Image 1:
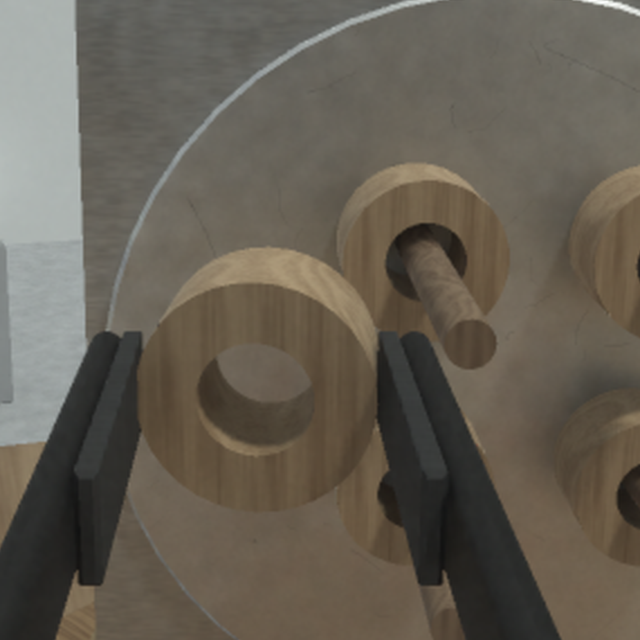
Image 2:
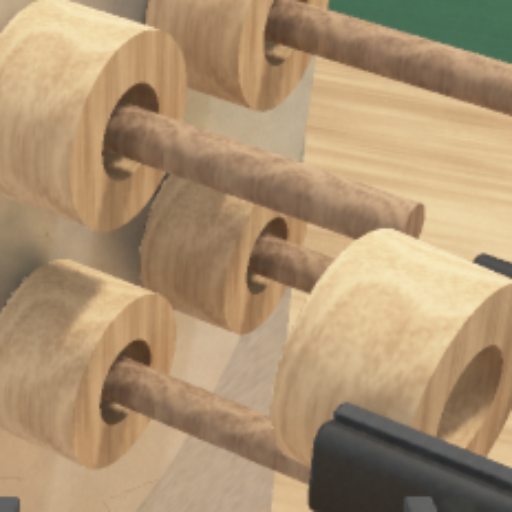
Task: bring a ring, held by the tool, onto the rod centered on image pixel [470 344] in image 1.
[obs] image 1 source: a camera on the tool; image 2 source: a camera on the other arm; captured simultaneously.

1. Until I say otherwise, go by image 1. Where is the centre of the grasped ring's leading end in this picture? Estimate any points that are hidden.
(268,352)
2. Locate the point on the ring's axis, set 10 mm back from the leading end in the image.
(259,384)
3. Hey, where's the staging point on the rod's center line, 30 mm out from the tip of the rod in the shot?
(529,453)
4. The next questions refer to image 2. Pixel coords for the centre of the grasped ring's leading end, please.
(342,344)
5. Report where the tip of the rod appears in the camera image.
(412,230)
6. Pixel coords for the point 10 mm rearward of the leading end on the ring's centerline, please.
(429,384)
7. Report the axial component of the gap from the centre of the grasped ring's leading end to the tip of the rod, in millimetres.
3.7 mm
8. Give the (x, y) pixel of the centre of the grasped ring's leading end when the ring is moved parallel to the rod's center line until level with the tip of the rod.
(309,331)
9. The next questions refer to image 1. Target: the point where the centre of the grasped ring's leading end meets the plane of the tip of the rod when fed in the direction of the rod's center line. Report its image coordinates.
(268,341)
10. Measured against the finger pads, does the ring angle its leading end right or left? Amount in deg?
right, 6°
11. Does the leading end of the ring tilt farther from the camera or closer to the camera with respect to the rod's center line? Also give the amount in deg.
farther, 2°
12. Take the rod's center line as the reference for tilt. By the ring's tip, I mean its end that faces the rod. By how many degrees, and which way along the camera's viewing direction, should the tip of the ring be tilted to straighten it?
2° toward the camera
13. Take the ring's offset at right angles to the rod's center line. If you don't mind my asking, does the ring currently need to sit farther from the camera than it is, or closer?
farther
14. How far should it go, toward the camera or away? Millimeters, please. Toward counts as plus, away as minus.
-6.9 mm
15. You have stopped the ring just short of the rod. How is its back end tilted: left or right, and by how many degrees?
Left, 6°
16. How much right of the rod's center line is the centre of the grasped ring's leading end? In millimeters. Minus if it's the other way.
-22.4
